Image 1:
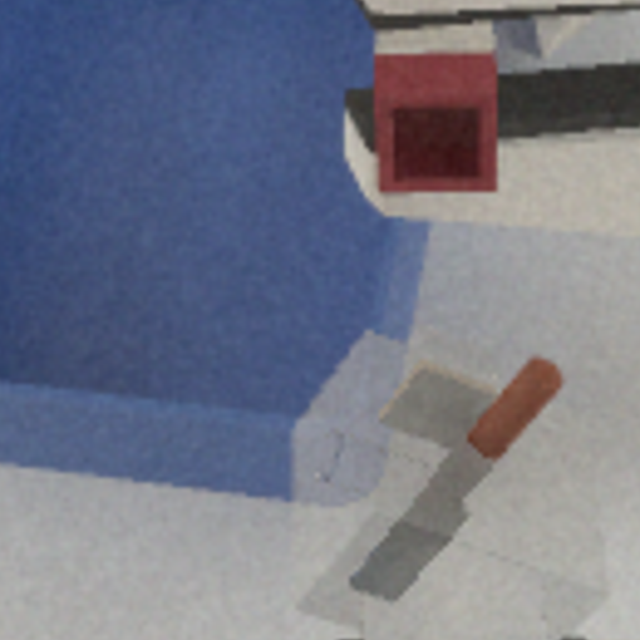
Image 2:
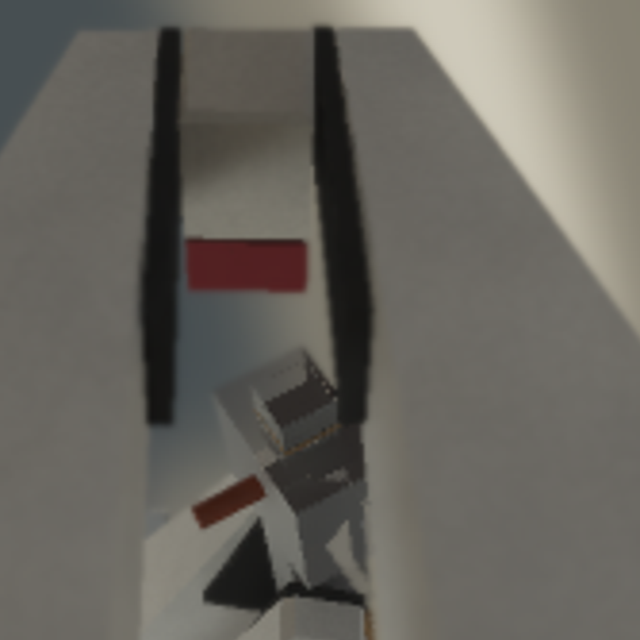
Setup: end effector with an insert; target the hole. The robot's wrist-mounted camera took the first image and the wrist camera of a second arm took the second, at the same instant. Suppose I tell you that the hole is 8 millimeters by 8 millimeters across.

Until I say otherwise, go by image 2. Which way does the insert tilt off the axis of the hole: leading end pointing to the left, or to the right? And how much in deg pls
Left, 6°
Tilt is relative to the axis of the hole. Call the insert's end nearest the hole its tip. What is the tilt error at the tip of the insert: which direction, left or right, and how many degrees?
Left, 6°
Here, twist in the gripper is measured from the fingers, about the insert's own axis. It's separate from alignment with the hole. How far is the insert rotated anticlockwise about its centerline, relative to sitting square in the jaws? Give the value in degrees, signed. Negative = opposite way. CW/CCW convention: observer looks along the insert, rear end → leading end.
-31
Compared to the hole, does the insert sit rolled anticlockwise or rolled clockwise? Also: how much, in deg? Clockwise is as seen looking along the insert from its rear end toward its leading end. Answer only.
Clockwise, 31°
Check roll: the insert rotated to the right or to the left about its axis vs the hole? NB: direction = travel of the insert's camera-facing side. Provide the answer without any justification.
Right
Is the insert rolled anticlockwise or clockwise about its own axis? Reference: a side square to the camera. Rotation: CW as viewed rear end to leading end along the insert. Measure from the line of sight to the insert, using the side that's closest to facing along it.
Clockwise
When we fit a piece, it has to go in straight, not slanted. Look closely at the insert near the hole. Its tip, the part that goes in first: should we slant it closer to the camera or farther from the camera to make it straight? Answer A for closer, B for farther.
A
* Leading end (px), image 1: (434, 363)
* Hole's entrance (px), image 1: (437, 144)
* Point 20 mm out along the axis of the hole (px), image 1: (440, 267)
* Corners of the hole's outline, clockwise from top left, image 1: (392, 107), (480, 106), (480, 180), (394, 181)
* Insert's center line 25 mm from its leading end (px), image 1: (452, 602)
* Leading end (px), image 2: (293, 394)
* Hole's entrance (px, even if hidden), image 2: (249, 247)
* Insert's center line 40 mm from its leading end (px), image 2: (320, 563)
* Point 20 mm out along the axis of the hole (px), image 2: (250, 362)
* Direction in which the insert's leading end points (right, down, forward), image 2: [-0.14, -0.72, -0.68]
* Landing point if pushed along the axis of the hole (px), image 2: (298, 242)
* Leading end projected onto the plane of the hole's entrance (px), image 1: (430, 187)
